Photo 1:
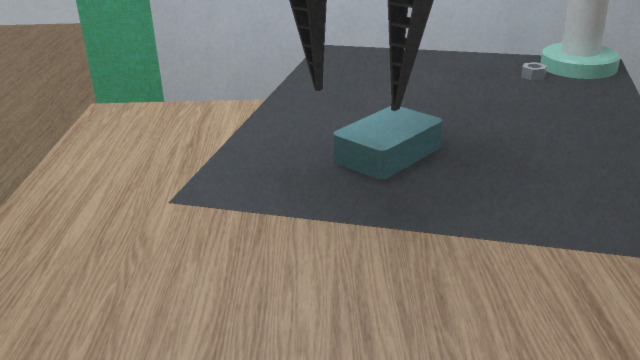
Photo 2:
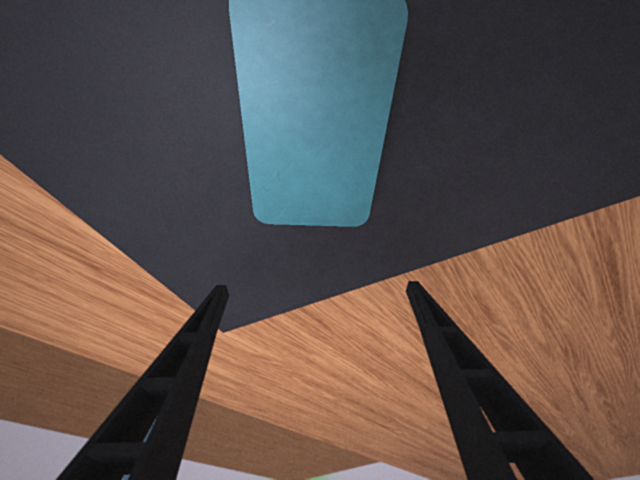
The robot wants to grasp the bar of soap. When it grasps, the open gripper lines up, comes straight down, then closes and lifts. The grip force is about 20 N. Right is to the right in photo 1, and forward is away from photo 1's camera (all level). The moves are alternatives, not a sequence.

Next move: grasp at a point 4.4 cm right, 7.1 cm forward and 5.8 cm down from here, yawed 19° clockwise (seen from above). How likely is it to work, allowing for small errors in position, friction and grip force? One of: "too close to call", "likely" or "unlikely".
unlikely

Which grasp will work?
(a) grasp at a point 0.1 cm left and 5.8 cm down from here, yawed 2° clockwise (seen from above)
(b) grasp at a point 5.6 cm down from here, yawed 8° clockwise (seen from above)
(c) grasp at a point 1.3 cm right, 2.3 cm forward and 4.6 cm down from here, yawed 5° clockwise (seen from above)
(c)

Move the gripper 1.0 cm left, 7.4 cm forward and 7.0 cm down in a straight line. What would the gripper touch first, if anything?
The bar of soap

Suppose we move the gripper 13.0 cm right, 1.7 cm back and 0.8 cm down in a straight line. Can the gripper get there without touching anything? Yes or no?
Yes

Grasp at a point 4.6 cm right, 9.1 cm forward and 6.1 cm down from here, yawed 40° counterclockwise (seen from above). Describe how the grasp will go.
It slips out as the fingers close.

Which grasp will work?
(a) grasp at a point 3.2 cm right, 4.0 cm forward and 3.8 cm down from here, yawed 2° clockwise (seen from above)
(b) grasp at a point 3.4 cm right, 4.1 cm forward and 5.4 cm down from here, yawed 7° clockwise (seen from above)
(b)

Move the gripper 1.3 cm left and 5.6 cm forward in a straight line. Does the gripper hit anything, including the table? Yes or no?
No

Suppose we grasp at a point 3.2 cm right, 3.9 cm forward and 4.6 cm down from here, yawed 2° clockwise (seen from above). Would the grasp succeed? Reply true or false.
true

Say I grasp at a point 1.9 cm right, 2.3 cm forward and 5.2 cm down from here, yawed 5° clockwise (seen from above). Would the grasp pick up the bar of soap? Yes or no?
Yes

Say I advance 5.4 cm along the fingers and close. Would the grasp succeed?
No
